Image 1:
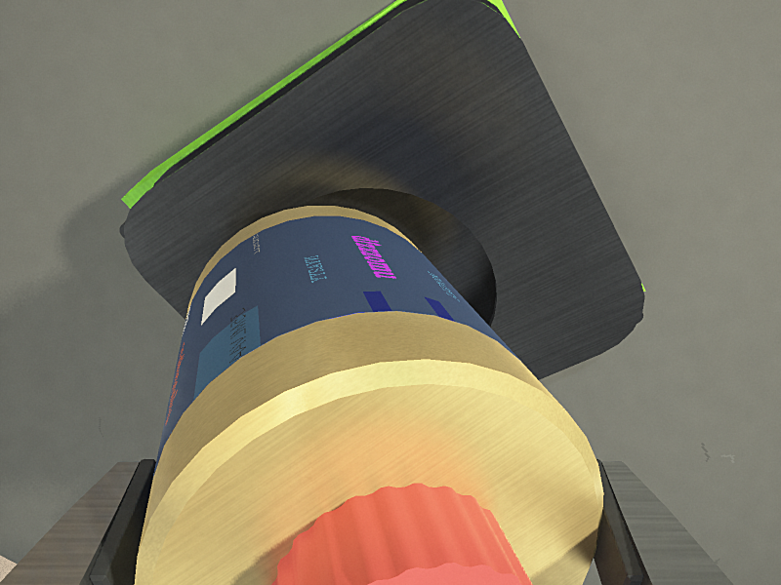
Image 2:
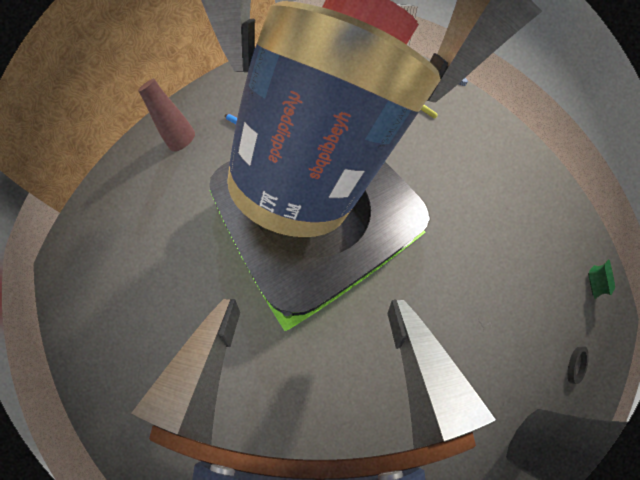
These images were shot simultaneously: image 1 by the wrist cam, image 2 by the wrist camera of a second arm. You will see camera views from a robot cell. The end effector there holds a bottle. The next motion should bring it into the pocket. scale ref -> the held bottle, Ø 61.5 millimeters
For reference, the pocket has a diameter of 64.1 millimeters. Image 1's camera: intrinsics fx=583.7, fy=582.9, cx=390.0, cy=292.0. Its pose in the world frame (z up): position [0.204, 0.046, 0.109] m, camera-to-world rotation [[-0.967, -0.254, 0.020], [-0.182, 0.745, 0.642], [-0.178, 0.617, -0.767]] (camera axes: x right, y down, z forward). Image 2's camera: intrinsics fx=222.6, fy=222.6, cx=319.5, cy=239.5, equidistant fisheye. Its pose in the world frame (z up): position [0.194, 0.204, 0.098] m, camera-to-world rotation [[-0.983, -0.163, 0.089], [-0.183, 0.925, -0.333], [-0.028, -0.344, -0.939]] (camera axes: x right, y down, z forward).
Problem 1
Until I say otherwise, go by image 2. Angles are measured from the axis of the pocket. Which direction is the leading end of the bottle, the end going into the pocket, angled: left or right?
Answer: left

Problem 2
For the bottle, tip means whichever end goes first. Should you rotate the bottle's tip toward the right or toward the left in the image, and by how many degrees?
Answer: Toward the right, 15°

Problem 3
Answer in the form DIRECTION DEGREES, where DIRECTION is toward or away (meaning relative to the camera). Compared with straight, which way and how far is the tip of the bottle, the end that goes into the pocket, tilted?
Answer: toward 12

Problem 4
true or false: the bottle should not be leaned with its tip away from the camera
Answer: false

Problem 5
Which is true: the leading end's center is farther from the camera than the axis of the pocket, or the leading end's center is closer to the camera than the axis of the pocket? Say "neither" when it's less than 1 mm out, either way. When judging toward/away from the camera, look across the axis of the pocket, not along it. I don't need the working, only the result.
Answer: neither
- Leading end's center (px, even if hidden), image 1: [318, 325]
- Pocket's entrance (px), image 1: [372, 302]
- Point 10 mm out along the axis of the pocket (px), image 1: [370, 325]
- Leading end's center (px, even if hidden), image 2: [289, 188]
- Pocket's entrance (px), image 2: [313, 201]
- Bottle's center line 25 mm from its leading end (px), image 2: [306, 146]
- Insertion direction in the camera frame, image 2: [-0.11, 0.43, 0.90]
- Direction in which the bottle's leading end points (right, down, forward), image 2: [-0.37, 0.57, 0.74]
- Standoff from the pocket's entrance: 10.4 mm
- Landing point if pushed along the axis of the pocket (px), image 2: [289, 200]
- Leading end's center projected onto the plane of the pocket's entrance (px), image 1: [324, 301]
